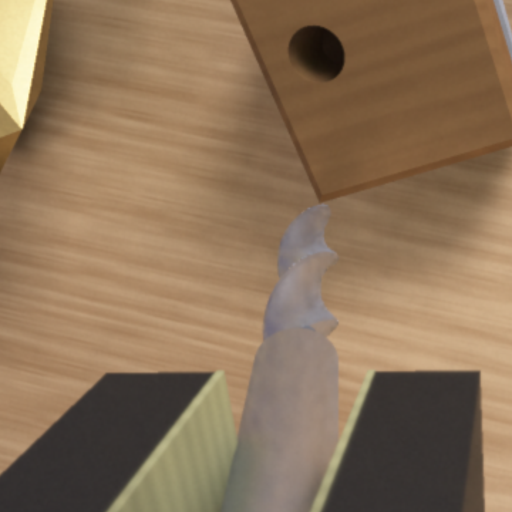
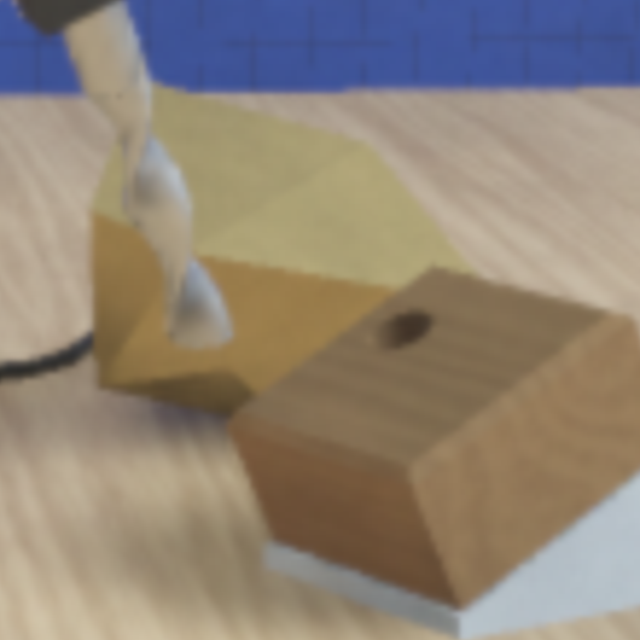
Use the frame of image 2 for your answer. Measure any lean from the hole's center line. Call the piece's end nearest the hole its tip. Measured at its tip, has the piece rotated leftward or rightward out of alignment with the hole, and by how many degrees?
Leftward, 3.4°
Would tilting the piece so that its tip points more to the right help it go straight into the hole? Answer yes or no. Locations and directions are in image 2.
yes
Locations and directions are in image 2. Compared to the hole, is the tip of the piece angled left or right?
Left.
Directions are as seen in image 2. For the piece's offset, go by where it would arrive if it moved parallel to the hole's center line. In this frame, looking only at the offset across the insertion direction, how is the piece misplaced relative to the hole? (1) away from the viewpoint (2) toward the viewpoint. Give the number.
2
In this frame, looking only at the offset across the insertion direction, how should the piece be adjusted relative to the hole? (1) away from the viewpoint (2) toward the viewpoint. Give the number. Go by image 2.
1
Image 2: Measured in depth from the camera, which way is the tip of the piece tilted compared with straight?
Away from the camera
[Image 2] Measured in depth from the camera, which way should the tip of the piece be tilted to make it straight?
Toward the camera
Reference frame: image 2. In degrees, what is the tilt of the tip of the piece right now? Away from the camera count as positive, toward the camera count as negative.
+13.5°
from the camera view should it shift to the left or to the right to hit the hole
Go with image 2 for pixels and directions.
to the right
